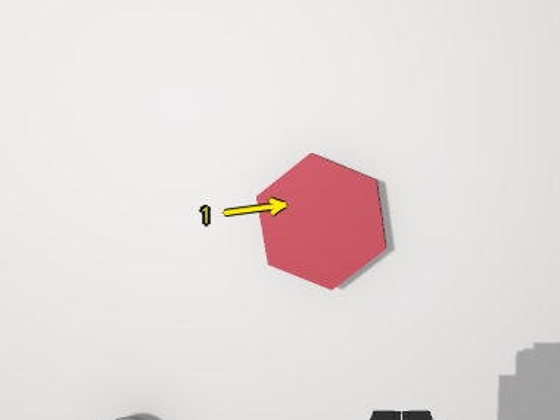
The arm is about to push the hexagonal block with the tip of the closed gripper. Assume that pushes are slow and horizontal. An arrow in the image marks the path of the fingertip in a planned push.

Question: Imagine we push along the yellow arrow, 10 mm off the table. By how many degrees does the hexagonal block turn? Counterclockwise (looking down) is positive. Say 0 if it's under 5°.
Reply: -11
